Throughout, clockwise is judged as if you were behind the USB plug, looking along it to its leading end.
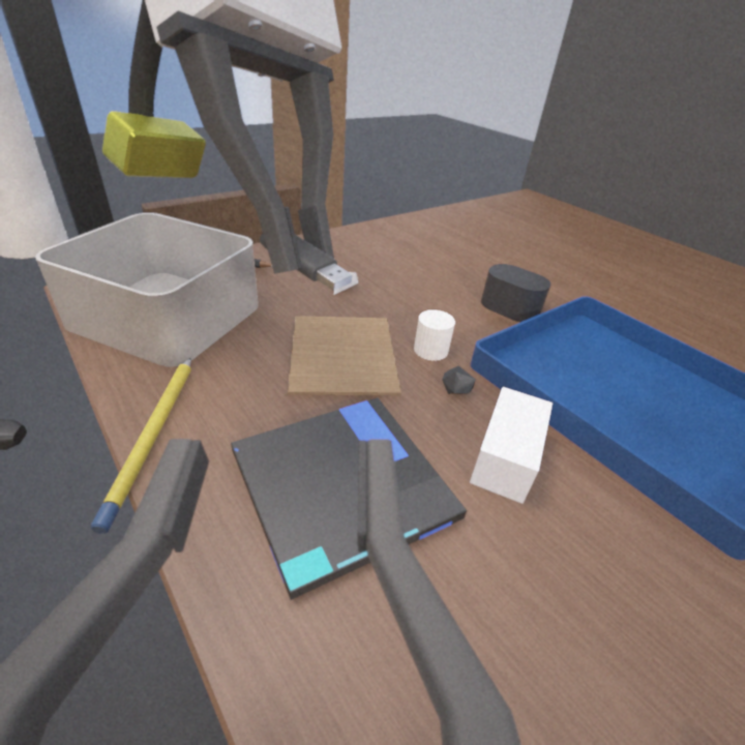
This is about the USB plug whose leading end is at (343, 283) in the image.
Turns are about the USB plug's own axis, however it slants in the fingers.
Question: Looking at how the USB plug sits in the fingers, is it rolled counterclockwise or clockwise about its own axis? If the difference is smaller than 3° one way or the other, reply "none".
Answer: clockwise
